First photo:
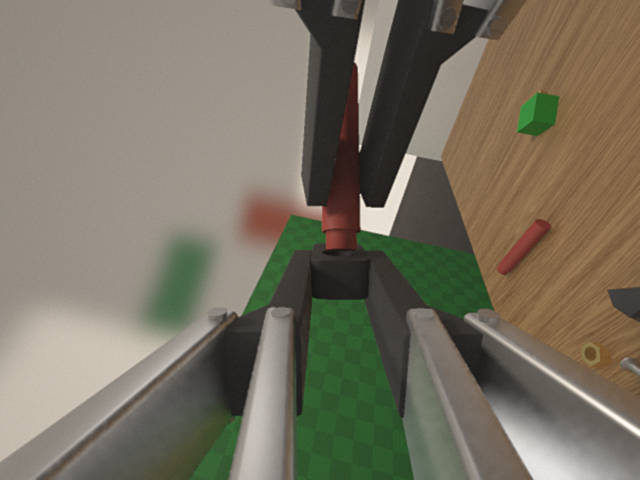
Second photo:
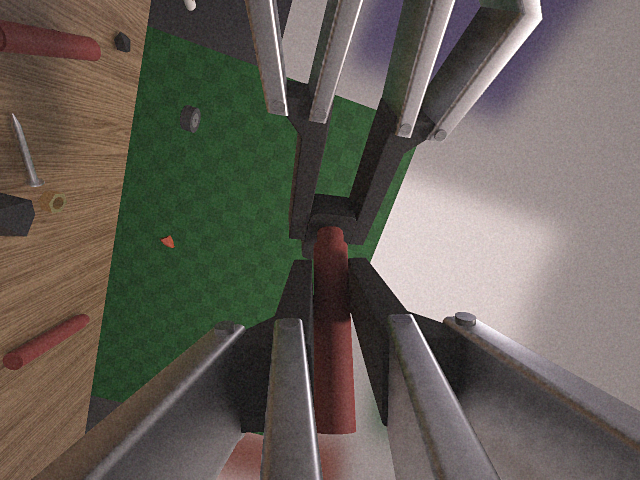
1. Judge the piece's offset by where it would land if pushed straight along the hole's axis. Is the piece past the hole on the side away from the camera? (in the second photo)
No
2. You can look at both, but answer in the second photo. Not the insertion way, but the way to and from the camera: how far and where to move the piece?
5.2 mm farther from the camera
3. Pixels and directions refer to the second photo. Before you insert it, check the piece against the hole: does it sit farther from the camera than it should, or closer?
Closer
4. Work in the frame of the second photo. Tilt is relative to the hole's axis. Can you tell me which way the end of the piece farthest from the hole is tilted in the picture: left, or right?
Left
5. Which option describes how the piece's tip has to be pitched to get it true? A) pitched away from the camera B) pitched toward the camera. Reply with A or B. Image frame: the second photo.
A
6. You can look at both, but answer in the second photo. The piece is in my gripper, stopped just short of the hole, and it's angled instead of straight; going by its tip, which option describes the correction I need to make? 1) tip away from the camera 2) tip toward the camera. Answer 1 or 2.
1
